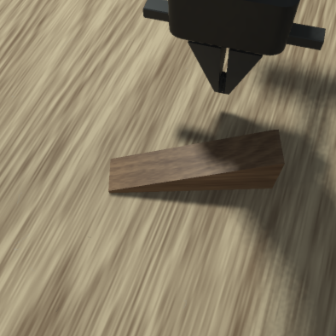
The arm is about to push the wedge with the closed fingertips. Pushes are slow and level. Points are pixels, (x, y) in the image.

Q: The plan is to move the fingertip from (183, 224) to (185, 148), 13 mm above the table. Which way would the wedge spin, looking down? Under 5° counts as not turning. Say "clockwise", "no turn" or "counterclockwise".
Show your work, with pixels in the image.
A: In the image, it goes mostly up.
The center of mass is at (213, 165).
The push's line passes left of the center of mass.
Pushing up, left of the center of mass, turns it clockwise.
Answer: clockwise
